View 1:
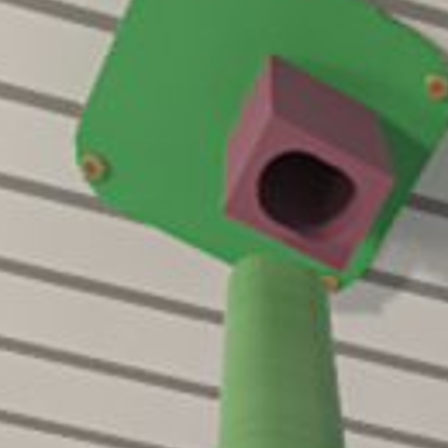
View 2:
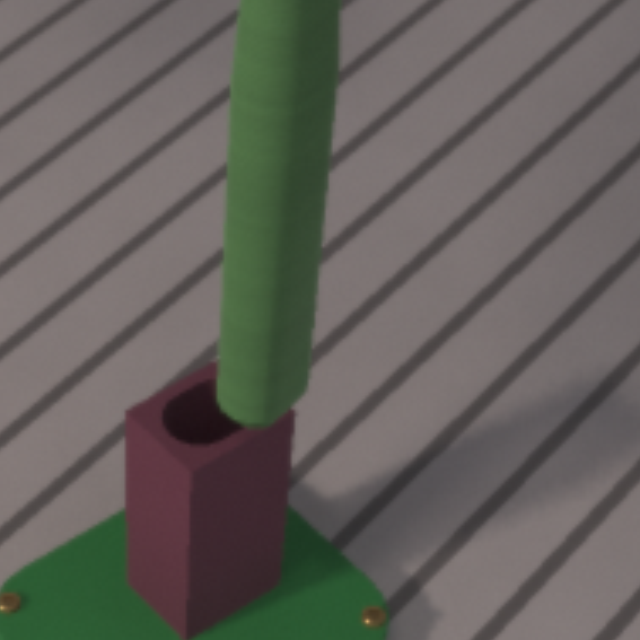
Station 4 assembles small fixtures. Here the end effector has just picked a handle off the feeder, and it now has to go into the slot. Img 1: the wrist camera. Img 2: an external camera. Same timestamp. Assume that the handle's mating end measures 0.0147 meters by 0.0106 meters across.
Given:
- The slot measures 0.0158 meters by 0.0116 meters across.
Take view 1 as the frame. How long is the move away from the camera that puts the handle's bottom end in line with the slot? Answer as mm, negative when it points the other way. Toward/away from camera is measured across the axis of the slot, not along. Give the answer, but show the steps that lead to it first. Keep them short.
View 1: leading end at (277, 283), slot at (308, 196)
View 2: leading end at (261, 408), slot at (210, 411)
Let g be the gap along the axis, d the offset away from view 1's camera, and s the offset to the right in view 1
s ≈ -5.4 mm
In view 1 it looks 11.7 mm out along the axis: 0.3 g + 0.95 d + 0.04 s = 11.7
In view 2 it looks 0.7 mm out along the axis: 0.7 g - 0.22 d + 0.68 s = 0.7
Solving: g = 9.3 mm, d = 9.6 mm
Answer: -9.6

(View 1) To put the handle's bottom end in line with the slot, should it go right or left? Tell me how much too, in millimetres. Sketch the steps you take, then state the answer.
Leading end at (277, 283), slot at (308, 196)
Gap along the axis ≈ 9.3 mm
Pushed straight in, it lands at (276, 261)
Its miss has a component of 35.8 px left
Scale that way ≈ 6.69 px/mm
Offset = 35.8 / 6.69 = 5.4 mm
Answer: Right, 5.4 mm

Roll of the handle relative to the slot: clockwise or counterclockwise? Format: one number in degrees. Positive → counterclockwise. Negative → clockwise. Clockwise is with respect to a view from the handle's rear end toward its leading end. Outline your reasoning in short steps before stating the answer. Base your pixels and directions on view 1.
Across its leading end, its midline runs from (248, 275) to (306, 291)
Matched to the slot, that would run from (250, 269) to (303, 296)
So it's rolled about 11° counterclockwise
Answer: 11

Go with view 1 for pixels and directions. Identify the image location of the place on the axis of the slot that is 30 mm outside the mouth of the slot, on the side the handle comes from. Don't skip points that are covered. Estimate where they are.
(315, 267)

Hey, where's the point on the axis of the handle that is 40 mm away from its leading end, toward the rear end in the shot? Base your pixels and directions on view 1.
(280, 403)

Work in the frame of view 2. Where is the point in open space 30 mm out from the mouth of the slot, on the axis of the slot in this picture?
(216, 260)

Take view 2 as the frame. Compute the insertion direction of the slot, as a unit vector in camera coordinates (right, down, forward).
[0.03, 0.59, 0.81]

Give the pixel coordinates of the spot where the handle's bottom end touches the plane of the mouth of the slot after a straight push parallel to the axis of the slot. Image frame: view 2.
(258, 451)
